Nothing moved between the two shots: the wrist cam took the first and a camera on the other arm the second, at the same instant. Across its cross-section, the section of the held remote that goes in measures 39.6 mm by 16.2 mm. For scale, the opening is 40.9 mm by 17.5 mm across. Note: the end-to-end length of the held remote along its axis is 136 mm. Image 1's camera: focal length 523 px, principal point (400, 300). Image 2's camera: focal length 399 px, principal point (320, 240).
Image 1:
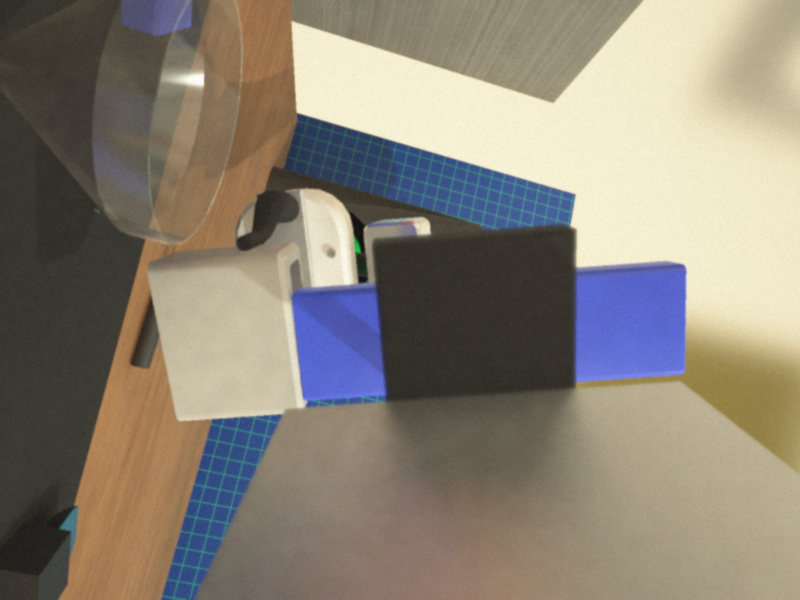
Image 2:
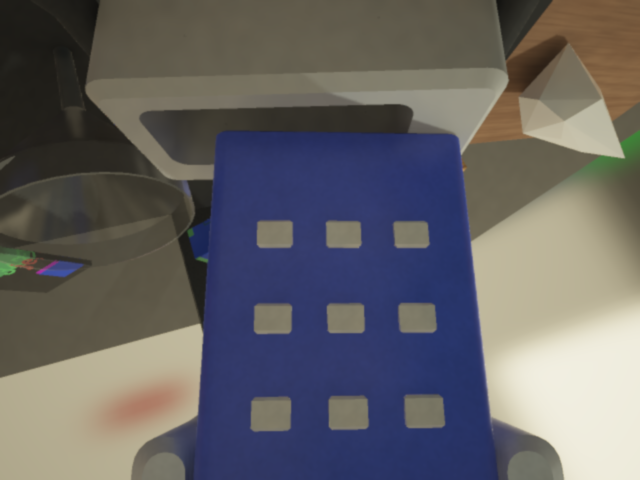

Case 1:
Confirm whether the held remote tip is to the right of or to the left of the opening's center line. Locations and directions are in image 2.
right
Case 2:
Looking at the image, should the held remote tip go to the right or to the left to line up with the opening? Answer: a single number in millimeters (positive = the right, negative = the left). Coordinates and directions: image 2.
-9.4
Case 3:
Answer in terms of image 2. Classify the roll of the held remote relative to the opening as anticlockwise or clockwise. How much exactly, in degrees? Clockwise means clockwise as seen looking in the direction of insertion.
clockwise, 4°
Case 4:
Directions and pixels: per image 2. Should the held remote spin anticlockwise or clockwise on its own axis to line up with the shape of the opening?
anticlockwise
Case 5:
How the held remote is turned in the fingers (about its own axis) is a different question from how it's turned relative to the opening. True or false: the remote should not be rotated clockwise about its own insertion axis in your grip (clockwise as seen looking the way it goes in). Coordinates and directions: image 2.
True
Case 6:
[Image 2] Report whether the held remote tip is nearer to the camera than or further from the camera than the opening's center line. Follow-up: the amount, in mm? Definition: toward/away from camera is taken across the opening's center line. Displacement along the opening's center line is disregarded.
further, 5.4 mm
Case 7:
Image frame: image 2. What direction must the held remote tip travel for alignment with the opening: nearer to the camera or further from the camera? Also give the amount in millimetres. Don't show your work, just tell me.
nearer, 5.4 mm
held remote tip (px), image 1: (301, 343)
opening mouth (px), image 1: (301, 315)
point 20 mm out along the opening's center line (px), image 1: (354, 311)
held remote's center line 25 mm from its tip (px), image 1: (369, 338)
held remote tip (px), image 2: (336, 155)
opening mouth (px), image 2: (280, 138)
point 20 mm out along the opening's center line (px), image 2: (278, 258)
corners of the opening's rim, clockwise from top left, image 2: (131, 111), (417, 103), (398, 160), (176, 165)
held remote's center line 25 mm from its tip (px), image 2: (339, 296)
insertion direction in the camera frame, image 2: [-0.01, -0.96, 0.27]
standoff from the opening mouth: 0.1 mm
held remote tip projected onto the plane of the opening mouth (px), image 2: (336, 154)
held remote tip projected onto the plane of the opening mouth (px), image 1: (301, 343)
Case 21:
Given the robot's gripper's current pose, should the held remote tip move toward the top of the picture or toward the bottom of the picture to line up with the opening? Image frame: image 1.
up
